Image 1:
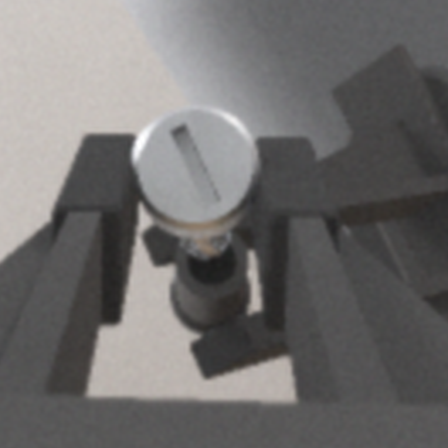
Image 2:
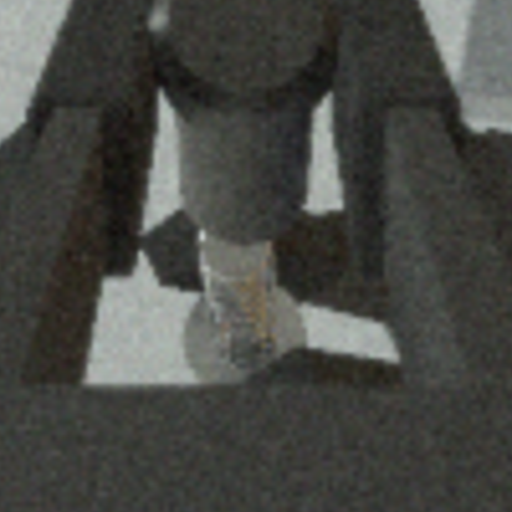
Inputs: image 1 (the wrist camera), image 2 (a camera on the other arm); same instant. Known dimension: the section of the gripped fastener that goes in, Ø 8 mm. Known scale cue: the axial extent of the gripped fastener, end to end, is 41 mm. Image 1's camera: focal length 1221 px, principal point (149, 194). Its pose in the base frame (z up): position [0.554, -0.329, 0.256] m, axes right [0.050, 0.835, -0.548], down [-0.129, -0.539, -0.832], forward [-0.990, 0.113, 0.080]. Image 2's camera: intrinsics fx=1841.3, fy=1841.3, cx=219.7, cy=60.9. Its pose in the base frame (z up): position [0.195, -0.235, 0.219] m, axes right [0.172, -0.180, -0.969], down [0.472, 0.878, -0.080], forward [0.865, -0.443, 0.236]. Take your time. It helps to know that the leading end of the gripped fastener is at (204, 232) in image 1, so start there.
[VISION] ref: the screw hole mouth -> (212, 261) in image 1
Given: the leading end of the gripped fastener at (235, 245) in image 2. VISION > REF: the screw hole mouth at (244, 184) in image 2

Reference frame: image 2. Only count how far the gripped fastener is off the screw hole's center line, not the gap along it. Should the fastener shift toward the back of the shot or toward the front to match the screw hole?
Toward the front
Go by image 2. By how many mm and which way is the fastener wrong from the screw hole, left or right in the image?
1 mm left
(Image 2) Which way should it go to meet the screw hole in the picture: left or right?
Right
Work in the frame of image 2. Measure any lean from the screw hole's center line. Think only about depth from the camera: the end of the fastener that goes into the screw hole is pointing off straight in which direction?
Toward the camera
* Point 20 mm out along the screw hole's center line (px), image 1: (213, 233)
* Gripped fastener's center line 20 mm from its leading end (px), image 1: (200, 204)
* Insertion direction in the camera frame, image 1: [0.04, 0.26, 0.96]
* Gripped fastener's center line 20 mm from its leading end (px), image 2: (240, 300)
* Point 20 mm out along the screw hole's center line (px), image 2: (244, 259)
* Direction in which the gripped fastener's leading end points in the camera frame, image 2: [-0.04, -0.41, -0.91]
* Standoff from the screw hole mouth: 18 mm
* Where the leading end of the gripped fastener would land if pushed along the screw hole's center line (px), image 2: (234, 175)
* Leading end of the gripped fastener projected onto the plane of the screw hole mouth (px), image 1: (204, 258)
